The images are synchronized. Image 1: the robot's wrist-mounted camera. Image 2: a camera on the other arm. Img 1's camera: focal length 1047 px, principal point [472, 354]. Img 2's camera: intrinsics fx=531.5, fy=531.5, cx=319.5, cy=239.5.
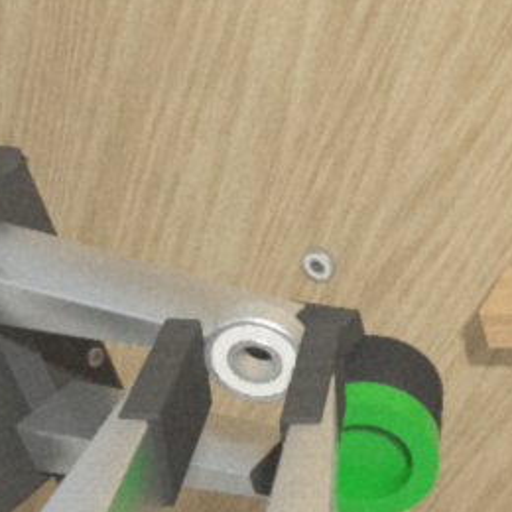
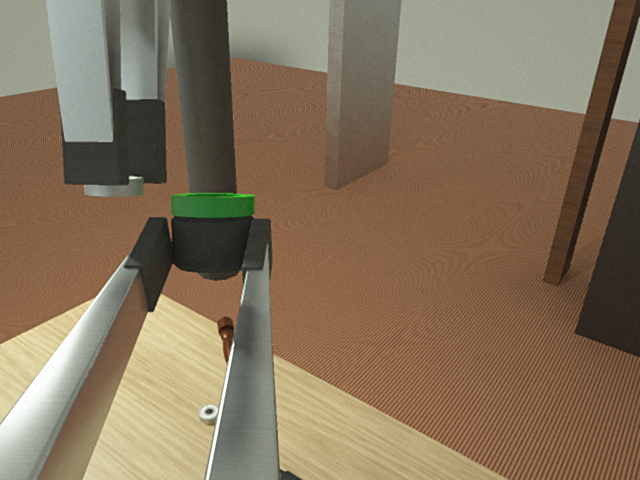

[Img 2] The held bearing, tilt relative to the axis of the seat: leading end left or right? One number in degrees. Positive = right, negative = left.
-0.6
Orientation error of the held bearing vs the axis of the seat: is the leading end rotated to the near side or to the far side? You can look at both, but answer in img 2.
Far side
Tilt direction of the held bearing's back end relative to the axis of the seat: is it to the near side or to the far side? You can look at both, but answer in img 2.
Near side
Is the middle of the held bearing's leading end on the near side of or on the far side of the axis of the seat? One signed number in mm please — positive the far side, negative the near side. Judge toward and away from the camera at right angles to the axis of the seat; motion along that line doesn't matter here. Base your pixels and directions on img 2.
-2.9
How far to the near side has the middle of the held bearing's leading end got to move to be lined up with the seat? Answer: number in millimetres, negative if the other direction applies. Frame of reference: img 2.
-2.9
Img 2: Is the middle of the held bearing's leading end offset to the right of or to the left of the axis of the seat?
Left
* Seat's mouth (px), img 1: [364, 463]
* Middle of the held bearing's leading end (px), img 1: [261, 344]
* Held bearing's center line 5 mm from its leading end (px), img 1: [254, 362]
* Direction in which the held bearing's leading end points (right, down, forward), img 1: [0.05, -0.58, 0.81]
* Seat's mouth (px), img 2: [213, 195]
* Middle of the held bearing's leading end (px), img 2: [114, 193]
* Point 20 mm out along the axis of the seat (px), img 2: [212, 134]
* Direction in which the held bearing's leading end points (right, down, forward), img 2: [-0.04, 0.99, 0.17]
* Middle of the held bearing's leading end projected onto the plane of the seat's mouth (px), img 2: [114, 195]
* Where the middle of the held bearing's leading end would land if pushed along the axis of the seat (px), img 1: [261, 343]
